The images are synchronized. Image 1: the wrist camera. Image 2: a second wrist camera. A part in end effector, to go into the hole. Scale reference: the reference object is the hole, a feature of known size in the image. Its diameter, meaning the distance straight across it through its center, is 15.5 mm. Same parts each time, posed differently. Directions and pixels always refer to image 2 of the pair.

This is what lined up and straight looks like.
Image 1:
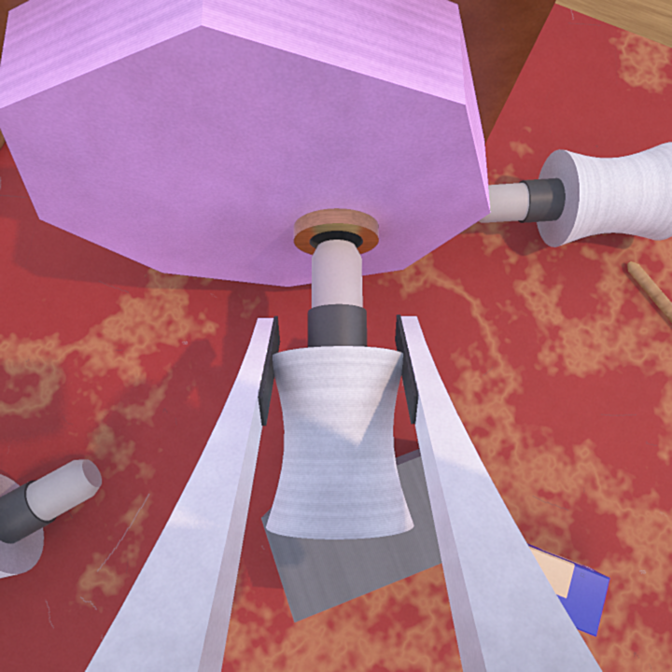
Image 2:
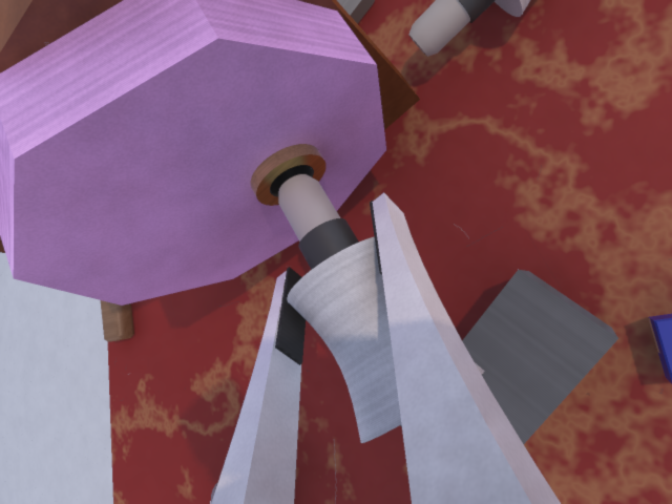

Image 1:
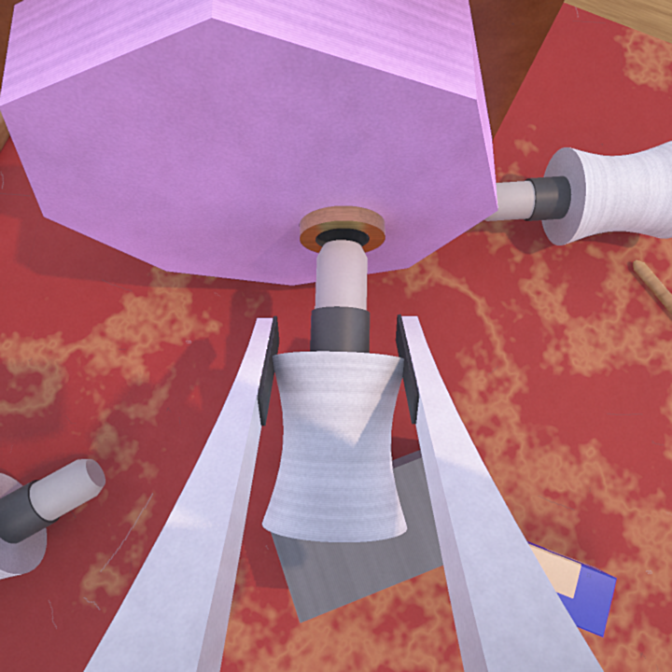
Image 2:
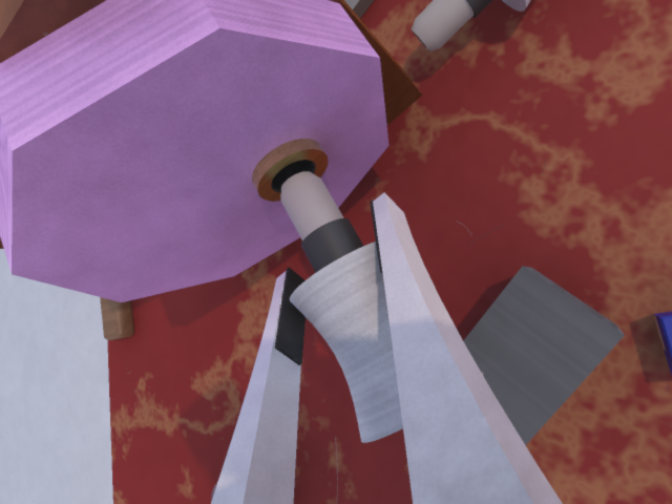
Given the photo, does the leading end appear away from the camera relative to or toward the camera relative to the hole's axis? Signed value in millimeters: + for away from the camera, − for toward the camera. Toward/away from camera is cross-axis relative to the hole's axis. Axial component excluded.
0

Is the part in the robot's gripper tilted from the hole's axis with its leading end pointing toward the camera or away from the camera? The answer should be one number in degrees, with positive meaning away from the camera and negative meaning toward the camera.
-4

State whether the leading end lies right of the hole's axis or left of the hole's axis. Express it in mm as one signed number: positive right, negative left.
0

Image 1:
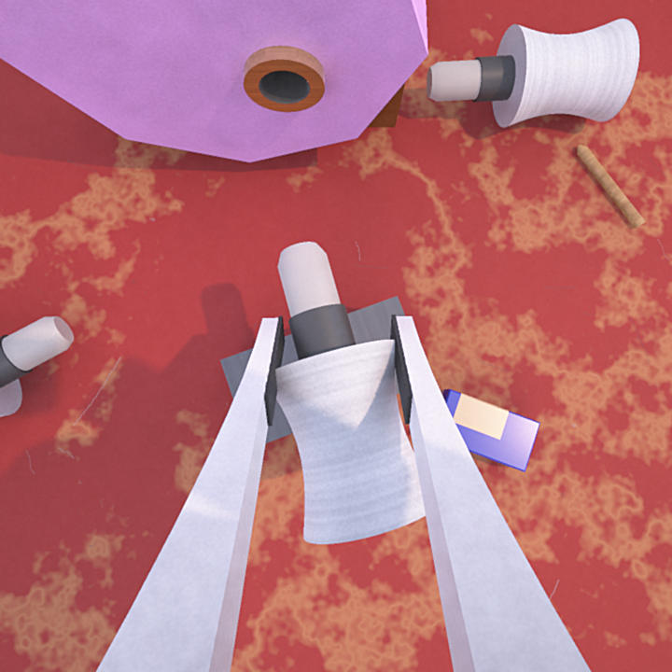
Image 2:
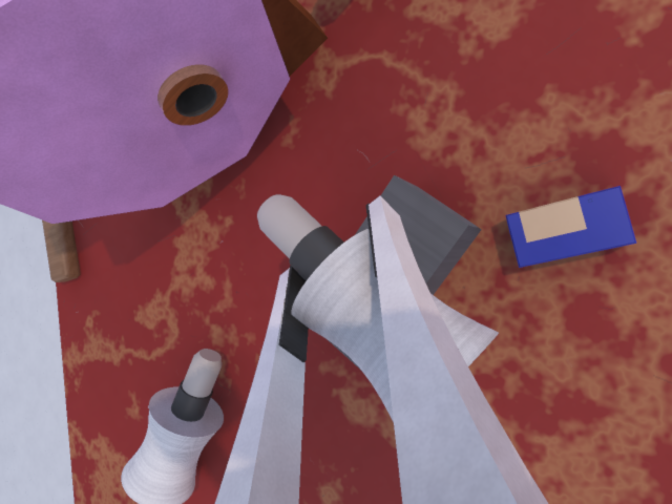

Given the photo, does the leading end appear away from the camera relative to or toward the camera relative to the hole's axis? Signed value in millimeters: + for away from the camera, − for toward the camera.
-4

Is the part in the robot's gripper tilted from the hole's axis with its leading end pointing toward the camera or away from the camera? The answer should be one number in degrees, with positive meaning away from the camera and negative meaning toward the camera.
+8

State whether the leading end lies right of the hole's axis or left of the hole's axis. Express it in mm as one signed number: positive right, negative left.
+3

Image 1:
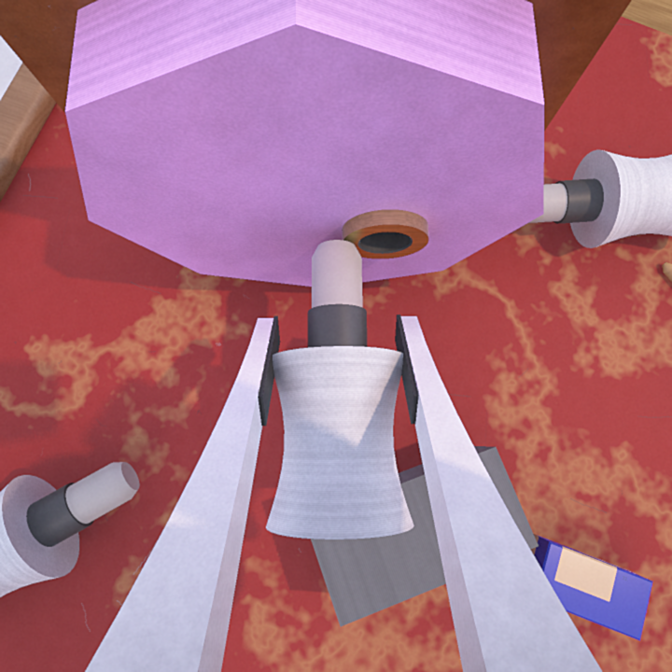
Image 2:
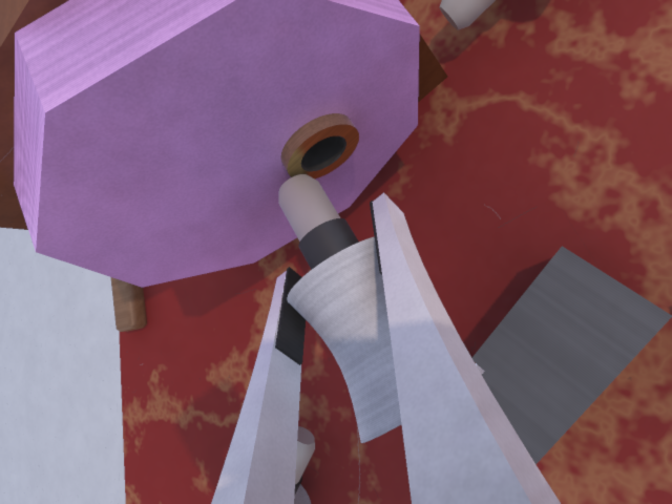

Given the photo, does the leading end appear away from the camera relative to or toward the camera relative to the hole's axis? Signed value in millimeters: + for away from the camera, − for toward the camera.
+6

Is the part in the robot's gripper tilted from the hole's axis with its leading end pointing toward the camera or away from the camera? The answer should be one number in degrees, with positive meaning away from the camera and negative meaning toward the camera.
0

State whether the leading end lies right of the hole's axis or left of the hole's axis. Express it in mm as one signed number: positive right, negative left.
-14

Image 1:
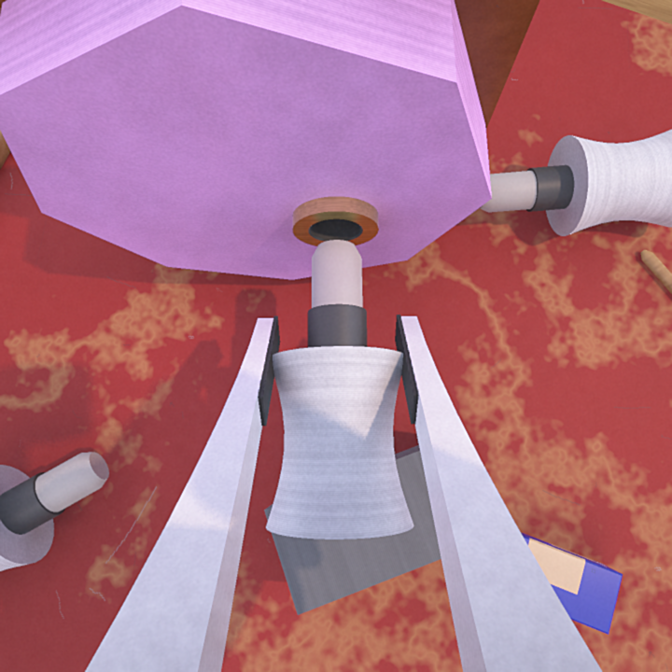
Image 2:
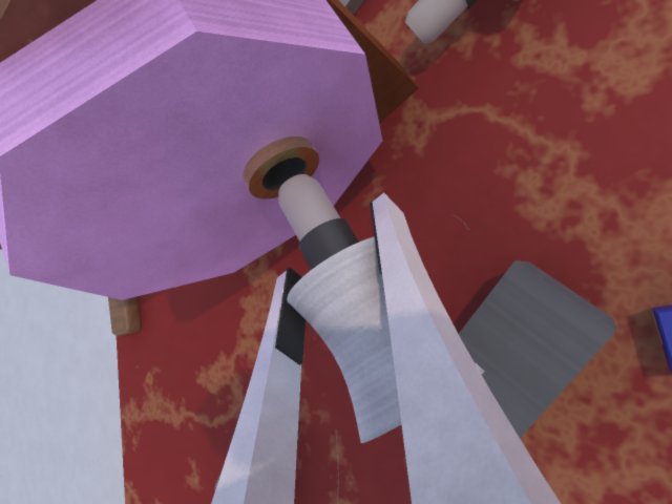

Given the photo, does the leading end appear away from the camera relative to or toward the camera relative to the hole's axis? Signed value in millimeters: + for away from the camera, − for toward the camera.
+2

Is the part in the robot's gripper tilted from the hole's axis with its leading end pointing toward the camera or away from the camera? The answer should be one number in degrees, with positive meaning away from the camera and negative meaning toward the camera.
0

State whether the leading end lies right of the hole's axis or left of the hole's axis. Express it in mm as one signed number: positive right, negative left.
+1

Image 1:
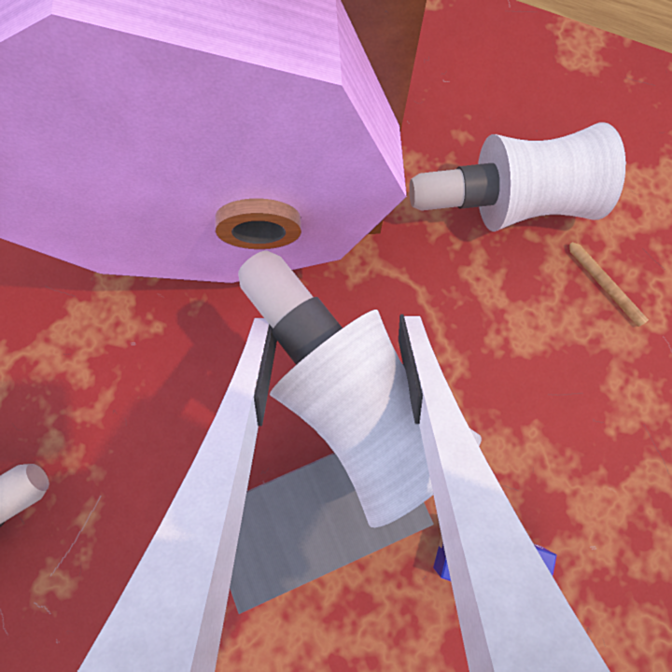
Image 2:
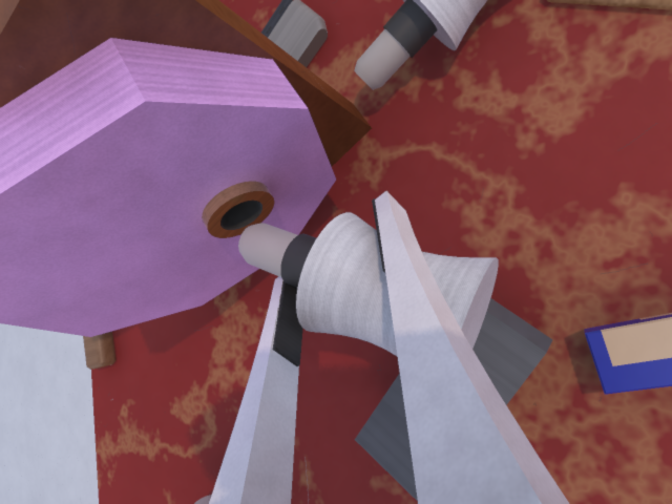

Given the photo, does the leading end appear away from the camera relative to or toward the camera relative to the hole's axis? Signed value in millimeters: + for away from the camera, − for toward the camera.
0

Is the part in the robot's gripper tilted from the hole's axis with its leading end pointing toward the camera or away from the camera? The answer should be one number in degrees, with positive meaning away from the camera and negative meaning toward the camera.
+17

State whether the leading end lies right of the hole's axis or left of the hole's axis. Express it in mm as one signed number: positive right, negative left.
-2
